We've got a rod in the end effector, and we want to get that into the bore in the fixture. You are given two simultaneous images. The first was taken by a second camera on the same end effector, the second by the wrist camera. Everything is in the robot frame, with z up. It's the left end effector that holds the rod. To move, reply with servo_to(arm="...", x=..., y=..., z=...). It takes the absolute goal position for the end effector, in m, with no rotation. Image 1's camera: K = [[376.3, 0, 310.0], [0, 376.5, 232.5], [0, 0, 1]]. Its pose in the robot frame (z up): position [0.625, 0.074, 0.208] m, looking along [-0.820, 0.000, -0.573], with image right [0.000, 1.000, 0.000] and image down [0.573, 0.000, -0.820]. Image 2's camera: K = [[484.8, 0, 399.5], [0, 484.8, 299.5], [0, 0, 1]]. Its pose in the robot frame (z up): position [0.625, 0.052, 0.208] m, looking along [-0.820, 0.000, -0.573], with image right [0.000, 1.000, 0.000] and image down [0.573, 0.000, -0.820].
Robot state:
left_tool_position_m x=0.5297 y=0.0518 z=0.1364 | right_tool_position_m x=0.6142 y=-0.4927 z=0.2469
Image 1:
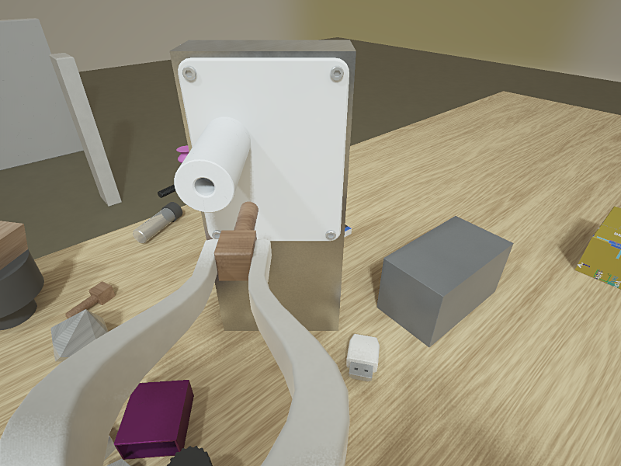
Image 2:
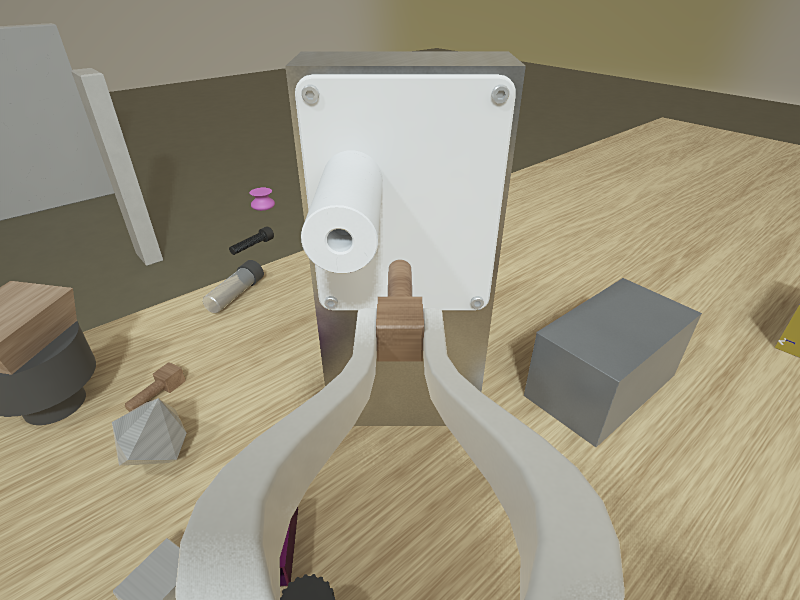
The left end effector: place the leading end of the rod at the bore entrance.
servo_to(arm="left", x=0.5227, y=0.0342, z=0.1411)
